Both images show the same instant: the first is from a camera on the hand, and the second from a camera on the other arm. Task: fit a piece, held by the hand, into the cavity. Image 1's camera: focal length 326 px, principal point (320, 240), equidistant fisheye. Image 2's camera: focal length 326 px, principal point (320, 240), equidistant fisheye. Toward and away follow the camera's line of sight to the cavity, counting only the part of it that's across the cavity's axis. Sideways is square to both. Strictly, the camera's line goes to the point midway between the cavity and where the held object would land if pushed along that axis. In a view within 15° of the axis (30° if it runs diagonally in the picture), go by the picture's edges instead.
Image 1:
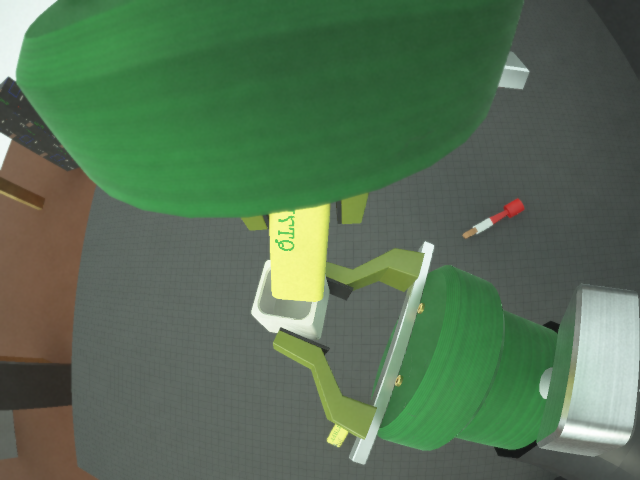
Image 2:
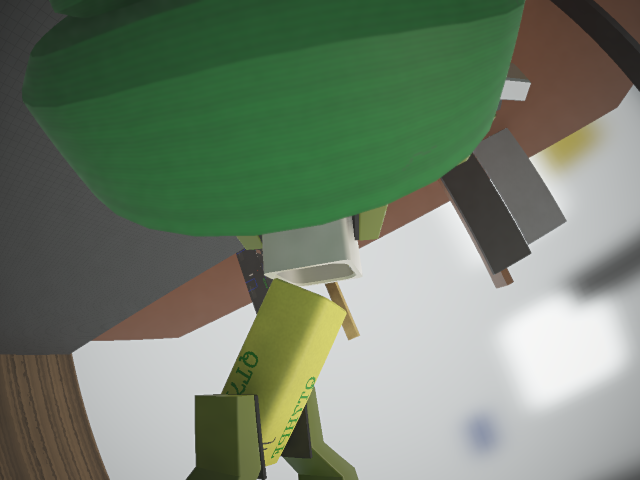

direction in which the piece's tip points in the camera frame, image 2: [0.40, -0.88, 0.25]

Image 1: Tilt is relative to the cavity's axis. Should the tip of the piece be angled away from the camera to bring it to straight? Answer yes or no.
yes

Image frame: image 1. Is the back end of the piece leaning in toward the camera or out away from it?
away
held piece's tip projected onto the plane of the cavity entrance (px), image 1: (302, 291)
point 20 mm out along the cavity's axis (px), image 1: (275, 269)
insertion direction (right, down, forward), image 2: [-0.10, -0.94, 0.33]
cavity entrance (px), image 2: (317, 276)
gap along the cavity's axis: 6.7 mm
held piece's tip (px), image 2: (311, 295)
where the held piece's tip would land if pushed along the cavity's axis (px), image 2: (309, 272)
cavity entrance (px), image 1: (287, 291)

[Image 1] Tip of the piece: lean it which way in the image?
Right
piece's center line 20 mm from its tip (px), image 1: (300, 239)
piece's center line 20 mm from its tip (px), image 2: (282, 358)
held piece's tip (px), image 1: (299, 285)

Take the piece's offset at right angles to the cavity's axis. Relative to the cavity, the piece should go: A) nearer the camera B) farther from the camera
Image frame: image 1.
B

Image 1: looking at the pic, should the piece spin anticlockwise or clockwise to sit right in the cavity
clockwise

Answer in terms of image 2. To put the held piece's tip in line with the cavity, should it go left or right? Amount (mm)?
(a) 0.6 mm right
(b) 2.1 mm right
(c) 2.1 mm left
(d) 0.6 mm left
b

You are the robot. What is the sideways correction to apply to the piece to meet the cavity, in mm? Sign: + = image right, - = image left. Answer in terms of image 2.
+2.1 mm
